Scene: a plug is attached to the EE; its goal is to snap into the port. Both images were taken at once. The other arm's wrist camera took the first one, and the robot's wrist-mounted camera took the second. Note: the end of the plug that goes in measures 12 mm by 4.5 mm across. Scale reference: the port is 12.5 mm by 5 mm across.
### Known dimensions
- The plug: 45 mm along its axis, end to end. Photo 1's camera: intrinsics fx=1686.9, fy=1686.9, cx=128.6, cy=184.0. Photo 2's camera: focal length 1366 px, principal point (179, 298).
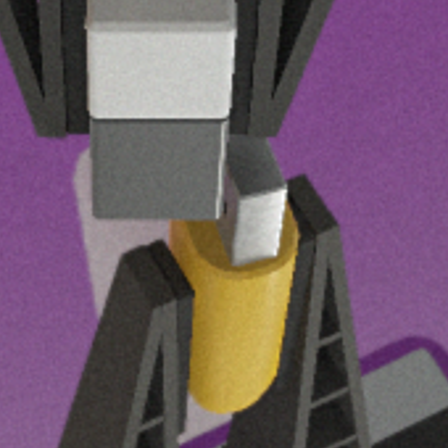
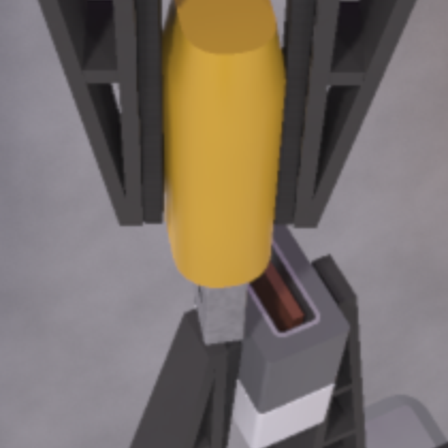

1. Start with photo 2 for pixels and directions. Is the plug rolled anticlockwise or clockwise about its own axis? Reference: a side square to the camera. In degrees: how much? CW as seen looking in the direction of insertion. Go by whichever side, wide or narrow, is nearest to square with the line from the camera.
anticlockwise, 12°

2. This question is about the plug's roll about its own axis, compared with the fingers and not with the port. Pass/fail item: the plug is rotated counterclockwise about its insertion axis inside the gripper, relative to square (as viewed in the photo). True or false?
True

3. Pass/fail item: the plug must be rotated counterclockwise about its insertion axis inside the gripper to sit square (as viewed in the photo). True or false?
False

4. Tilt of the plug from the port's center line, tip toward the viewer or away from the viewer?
toward

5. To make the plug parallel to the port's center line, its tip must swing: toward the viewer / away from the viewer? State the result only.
away

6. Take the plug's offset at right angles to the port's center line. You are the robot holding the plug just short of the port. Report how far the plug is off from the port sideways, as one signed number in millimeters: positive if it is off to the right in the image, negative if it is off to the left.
-6.4 mm

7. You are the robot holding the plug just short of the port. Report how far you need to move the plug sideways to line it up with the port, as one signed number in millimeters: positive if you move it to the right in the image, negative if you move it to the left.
+6.4 mm

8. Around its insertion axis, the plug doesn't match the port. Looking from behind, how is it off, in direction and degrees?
Clockwise by 16°

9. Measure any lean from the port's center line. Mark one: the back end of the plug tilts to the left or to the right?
left

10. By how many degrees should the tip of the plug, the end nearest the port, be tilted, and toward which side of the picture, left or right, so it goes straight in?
3° to the left

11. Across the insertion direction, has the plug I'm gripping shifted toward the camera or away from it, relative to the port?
It has shifted toward the camera.

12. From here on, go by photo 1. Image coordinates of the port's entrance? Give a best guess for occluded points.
(155, 133)

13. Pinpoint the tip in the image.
(241, 137)

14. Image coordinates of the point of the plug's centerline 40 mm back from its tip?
(221, 344)

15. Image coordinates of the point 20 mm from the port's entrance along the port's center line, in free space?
(153, 261)

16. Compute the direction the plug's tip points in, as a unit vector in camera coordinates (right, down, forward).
[0.00, -0.53, -0.85]

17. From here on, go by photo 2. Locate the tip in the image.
(214, 299)

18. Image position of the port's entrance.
(273, 284)

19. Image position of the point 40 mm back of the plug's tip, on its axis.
(223, 47)

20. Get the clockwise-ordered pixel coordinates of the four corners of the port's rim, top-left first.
(229, 251), (266, 236), (317, 318), (279, 335)

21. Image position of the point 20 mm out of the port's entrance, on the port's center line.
(290, 183)

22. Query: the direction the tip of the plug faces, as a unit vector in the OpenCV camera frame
[0.00, 0.57, 0.82]

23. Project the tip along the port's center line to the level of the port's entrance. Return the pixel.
(214, 305)

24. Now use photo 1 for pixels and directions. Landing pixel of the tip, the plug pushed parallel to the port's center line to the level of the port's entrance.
(242, 129)
